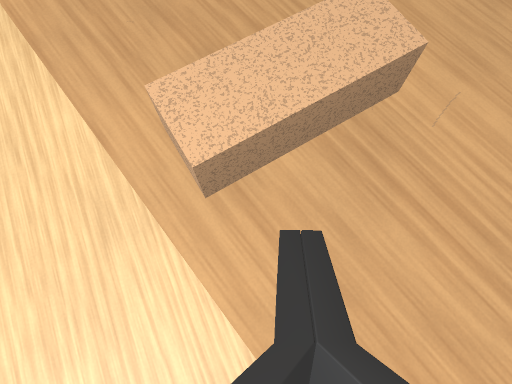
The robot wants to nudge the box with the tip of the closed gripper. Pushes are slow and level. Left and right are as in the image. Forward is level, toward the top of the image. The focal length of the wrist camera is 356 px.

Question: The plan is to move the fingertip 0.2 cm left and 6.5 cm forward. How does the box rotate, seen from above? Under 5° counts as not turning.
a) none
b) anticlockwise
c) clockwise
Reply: c

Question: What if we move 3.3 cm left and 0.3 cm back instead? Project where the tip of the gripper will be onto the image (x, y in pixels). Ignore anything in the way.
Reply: (168, 268)
